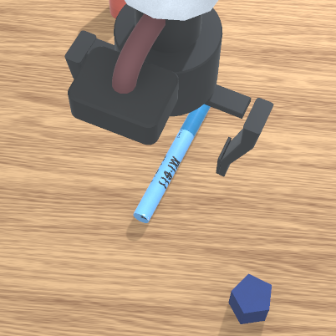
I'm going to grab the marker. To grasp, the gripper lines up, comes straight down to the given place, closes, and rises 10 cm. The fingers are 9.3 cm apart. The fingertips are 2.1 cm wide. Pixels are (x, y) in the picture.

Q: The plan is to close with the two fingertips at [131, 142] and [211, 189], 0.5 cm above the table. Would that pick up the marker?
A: Yes.
